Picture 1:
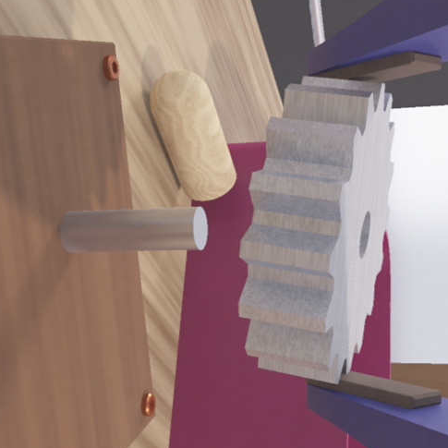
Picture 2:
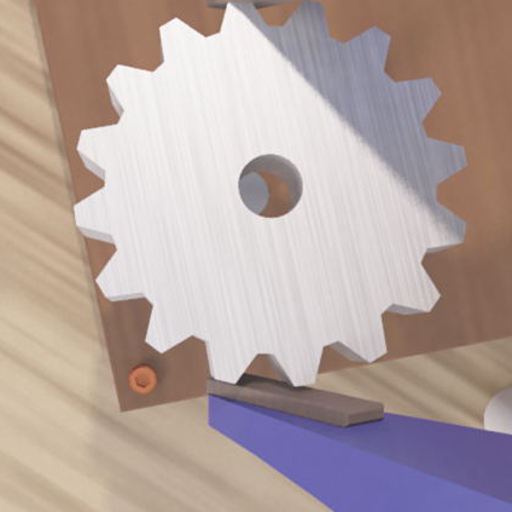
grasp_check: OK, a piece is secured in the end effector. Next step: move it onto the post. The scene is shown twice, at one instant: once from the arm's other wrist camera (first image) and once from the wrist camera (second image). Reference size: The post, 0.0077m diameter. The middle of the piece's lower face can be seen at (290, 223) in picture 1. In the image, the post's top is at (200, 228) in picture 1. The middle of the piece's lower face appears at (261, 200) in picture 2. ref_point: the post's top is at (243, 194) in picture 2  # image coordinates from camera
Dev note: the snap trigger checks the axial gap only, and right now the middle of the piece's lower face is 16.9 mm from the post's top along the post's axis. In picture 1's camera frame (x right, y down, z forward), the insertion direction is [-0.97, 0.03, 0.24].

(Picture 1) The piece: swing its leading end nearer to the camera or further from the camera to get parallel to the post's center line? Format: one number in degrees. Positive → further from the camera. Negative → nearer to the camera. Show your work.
If it were straight, the piece would be seen about 78° from end-on
It's seen about 75° from end-on
Its tail end leans 78 - 75 = 3° nearer to the camera, so its leading end points further from the camera
=> -3

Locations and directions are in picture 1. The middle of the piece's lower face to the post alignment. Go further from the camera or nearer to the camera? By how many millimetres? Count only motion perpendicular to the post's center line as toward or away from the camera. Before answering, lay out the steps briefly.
Leading end at (290, 223), post at (200, 228)
Gap along the axis ≈ 16.9 mm
Pushed straight on, it lands at (196, 226)
Its miss has a component of 3.9 px nearer to the camera
Scale that way ≈ 1.84 px/mm
Offset = 3.9 / 1.84 = 2.1 mm
=> 2.1 mm further

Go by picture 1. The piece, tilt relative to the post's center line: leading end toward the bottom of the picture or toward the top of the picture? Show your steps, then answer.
Leading end at (290, 223)
10 mm back along its center line: (347, 232)
If it were straight, that would be at (348, 221)
The difference has a component of 10.3 px toward the bottom of the picture
At about 5.95 px/mm, that's 10.3 / 5.95 = 1.7 mm
Its tail end leans asin(1.7 / 10) = 10° that way, so its leading end points toward the top of the picture
=> Up
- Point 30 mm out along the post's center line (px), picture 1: (368, 223)
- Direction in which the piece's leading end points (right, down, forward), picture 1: [-0.95, -0.15, 0.29]
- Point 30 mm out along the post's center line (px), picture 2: (247, 201)
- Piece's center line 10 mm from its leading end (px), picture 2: (268, 189)
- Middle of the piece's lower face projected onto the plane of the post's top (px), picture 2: (257, 196)

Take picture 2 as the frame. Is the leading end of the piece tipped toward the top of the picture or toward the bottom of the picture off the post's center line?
Down

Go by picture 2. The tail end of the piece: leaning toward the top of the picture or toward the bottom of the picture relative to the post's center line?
Up
